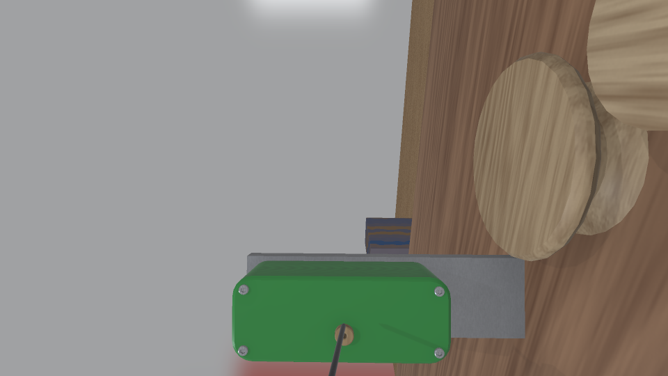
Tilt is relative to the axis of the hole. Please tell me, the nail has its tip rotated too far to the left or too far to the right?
Too far to the right.
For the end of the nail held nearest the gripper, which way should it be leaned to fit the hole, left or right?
right
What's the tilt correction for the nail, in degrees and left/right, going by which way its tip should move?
6° left
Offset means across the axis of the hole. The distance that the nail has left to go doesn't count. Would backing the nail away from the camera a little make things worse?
No
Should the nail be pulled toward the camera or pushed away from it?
pushed
